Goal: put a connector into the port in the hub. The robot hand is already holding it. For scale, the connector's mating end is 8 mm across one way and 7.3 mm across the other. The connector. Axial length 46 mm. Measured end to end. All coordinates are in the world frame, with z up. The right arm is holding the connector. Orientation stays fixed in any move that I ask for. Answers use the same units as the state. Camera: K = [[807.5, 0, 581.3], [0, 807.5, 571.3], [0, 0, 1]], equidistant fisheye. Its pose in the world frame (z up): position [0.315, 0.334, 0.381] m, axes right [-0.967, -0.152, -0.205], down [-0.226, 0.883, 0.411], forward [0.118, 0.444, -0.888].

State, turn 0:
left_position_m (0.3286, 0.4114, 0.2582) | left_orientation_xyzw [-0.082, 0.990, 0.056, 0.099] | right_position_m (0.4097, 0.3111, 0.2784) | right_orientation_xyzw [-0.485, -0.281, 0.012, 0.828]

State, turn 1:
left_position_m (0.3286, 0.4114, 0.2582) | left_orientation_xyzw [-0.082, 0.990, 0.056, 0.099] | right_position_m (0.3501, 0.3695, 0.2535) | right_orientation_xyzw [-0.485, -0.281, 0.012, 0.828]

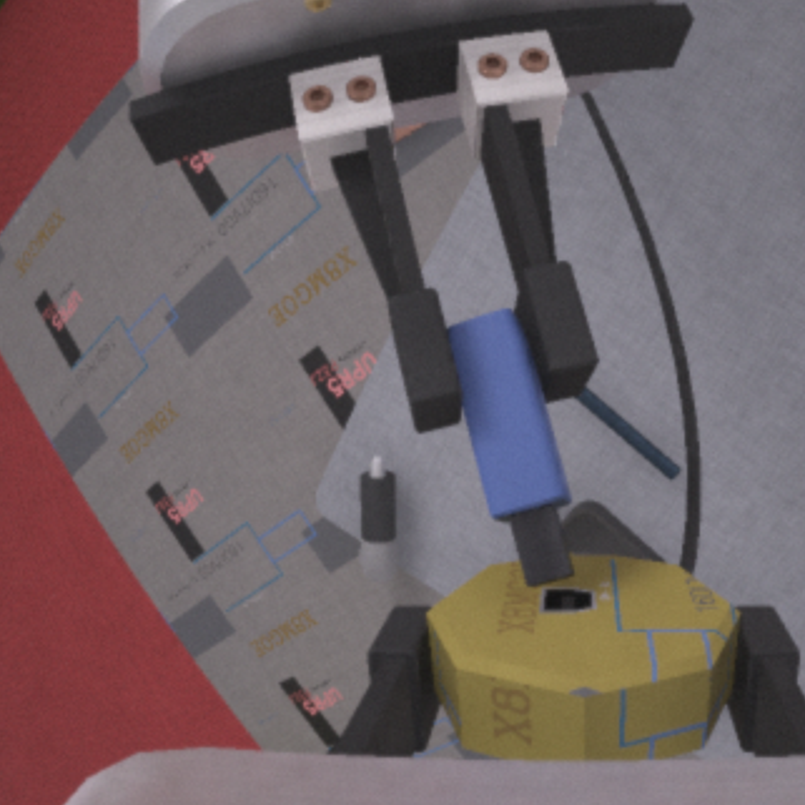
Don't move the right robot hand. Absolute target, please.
(0.3501, 0.3695, 0.2535)
